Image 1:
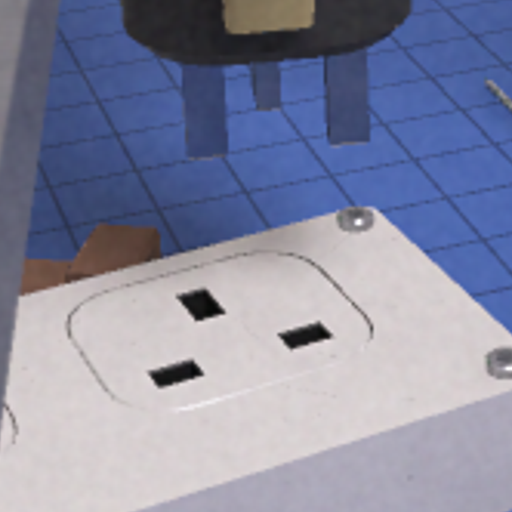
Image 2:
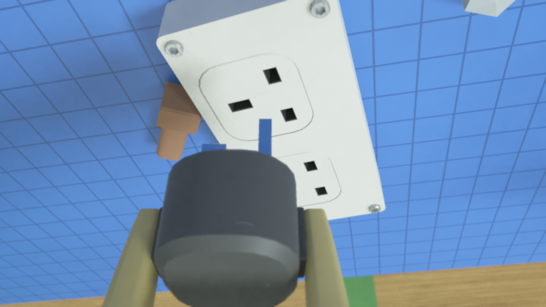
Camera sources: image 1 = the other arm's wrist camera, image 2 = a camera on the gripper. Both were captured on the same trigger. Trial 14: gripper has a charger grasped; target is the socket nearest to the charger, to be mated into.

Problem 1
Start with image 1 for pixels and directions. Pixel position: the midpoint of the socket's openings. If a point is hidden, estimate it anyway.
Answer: x=218, y=325

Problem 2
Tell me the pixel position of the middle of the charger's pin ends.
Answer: x=271, y=121

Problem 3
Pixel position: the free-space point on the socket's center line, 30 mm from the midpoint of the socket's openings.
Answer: x=208, y=156

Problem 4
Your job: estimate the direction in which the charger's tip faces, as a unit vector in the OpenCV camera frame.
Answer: [0.03, 0.96, 0.28]

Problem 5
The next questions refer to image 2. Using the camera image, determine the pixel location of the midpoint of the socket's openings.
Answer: x=258, y=101

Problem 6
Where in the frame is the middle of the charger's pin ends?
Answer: x=237, y=146

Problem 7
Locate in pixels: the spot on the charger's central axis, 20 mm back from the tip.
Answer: x=234, y=196

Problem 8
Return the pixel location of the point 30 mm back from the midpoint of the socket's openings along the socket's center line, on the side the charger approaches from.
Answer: x=256, y=161

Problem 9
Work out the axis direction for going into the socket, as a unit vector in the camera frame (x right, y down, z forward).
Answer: [0.00, -0.78, 0.63]

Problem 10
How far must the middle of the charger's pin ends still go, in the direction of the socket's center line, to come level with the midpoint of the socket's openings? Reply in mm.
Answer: 32.1 mm

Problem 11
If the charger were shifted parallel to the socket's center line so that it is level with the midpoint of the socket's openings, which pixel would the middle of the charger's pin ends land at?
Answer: x=241, y=81

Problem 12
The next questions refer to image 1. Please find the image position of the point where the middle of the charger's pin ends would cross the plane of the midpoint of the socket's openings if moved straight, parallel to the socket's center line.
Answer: x=280, y=299

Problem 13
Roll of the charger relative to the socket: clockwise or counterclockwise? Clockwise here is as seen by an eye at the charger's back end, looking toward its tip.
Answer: clockwise

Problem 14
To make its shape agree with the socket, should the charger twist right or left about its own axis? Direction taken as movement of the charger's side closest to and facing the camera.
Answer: right

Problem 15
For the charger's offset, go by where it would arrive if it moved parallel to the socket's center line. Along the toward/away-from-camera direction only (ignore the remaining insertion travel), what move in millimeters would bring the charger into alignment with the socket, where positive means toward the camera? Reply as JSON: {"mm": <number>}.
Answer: {"mm": 6.7}

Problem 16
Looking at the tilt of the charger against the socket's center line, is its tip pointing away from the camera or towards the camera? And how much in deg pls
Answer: 0°

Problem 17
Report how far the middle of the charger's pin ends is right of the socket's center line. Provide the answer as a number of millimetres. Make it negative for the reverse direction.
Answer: 10.2

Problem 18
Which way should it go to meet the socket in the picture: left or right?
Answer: Left

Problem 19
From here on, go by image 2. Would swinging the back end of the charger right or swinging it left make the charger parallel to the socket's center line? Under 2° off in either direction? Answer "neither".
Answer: neither
